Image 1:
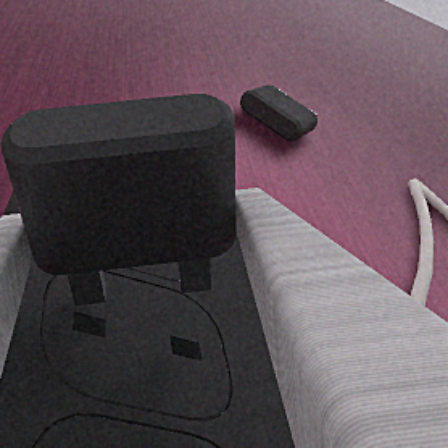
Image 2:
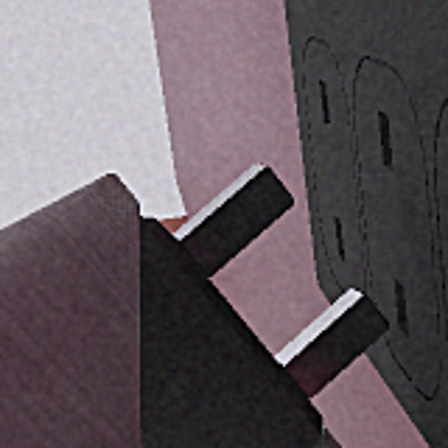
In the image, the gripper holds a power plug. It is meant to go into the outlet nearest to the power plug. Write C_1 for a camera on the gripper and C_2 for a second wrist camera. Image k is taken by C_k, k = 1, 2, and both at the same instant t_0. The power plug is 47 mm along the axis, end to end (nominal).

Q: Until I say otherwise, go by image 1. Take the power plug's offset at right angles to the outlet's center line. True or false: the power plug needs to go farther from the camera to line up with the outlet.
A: False

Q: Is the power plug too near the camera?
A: No

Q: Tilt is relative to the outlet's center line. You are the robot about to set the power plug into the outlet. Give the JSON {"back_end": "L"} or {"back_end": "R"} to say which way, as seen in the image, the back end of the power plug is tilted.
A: {"back_end": "L"}

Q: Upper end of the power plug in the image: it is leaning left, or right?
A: left

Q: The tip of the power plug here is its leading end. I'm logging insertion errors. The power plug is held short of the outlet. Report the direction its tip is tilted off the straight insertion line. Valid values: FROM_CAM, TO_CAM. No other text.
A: FROM_CAM

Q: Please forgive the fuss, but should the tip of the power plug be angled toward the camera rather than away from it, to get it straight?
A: Yes

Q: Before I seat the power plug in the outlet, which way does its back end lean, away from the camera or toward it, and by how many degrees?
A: Toward the camera, by 24 degrees.

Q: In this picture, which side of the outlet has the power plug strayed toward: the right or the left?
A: It has strayed toward the left.

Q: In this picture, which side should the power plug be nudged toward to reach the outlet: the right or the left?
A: It should be nudged toward the right.

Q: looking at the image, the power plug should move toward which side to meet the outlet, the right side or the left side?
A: the right side
